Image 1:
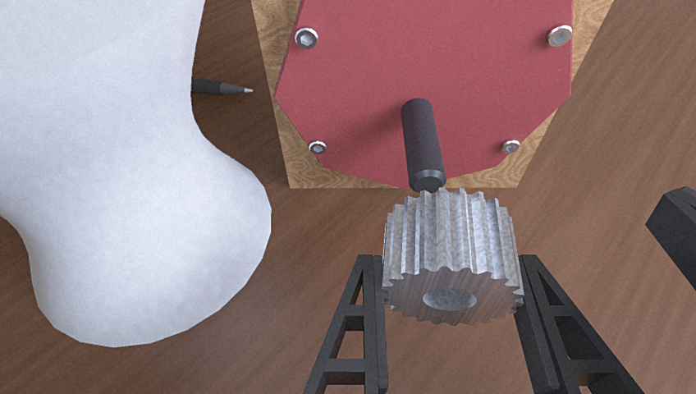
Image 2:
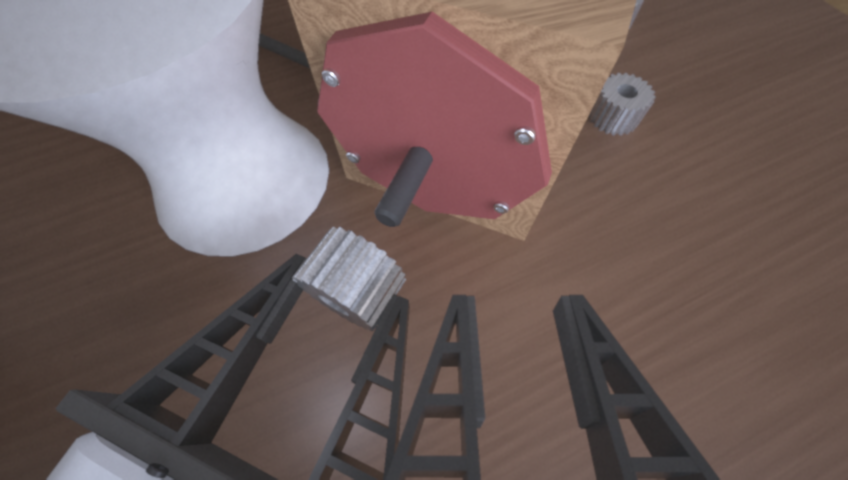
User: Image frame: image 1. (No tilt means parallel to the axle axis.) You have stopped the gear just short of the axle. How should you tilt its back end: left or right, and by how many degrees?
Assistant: Right, 6°
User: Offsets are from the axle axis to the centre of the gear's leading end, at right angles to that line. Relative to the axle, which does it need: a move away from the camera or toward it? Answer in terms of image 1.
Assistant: away
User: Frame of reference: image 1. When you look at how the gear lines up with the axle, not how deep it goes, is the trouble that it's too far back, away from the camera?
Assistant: No
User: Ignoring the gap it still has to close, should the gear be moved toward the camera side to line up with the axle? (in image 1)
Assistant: No
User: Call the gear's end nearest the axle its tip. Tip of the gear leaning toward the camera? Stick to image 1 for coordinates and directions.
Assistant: No
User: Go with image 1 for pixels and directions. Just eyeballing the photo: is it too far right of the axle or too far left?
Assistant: It's too far right.
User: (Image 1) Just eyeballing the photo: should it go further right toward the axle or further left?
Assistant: It should go further left.
